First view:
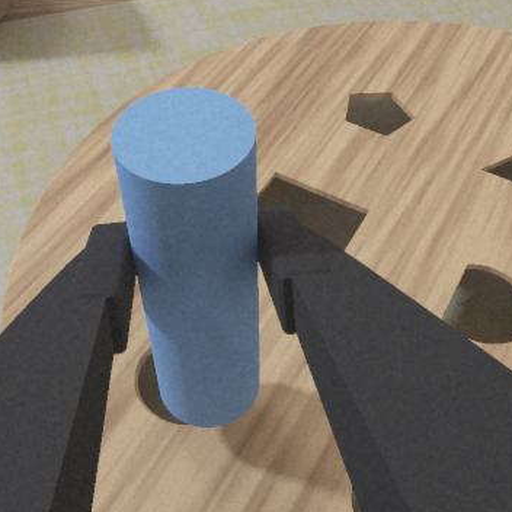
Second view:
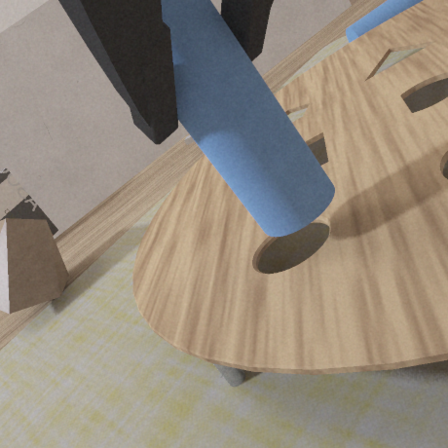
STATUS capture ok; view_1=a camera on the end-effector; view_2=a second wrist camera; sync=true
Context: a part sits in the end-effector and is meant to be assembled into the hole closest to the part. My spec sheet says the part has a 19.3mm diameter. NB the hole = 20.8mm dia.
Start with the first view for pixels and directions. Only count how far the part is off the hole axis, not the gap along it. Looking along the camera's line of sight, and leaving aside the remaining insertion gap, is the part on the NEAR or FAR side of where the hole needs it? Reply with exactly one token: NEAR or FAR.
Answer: NEAR

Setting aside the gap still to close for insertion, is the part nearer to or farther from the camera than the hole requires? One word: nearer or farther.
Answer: nearer

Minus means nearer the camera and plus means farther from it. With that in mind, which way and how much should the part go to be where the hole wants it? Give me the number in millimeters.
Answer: +6.9 mm

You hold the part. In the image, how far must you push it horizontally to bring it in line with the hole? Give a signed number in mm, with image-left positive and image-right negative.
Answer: +4.2 mm

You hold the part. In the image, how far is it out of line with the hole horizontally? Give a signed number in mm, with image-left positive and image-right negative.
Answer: -4.2 mm

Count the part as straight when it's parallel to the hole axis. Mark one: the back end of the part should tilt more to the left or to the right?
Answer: right

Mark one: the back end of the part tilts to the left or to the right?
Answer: left

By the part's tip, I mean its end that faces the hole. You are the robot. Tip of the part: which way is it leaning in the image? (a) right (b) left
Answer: a
